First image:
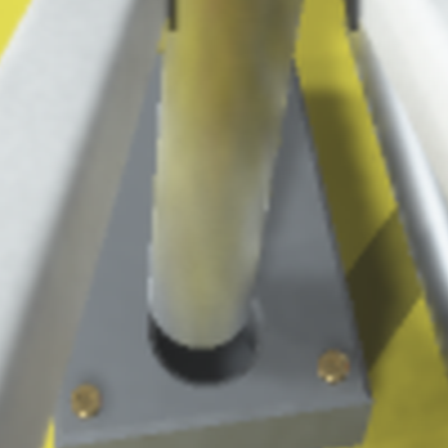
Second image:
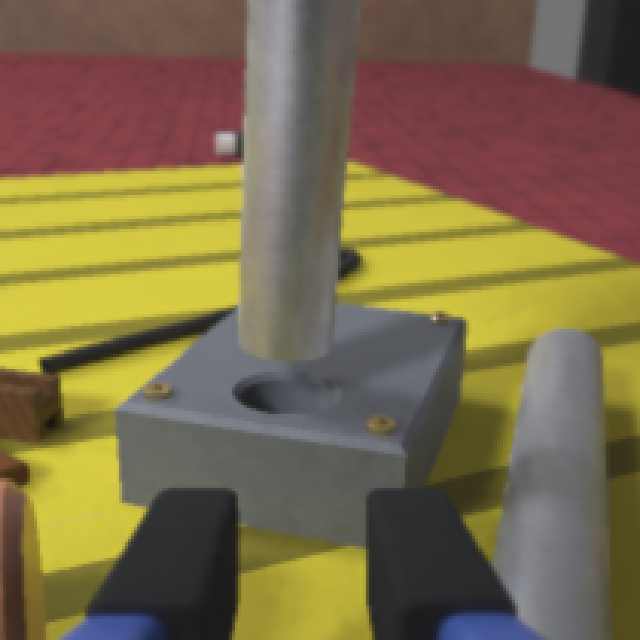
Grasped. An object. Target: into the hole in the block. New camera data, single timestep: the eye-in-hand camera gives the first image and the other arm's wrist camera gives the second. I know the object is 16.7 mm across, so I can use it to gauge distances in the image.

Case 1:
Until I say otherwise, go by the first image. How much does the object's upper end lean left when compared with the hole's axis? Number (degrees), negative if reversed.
-2
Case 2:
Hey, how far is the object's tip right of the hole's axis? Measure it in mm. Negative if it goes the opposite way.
-1.3
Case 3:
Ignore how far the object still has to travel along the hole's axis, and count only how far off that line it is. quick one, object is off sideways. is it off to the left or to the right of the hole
to the left
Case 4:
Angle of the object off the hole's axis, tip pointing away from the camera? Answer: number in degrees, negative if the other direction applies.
-1
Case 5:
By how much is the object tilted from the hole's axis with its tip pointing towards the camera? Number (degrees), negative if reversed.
1
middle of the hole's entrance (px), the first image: [206, 326]
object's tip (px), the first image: [199, 294]
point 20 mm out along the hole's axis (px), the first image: [208, 271]
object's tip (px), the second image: [285, 343]
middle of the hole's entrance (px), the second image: [286, 391]
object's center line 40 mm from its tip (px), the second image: [298, 104]
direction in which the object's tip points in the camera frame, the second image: [-0.07, 0.90, 0.43]
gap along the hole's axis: 8.5 mm
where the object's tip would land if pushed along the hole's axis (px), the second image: [284, 387]
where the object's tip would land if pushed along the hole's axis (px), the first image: [199, 317]
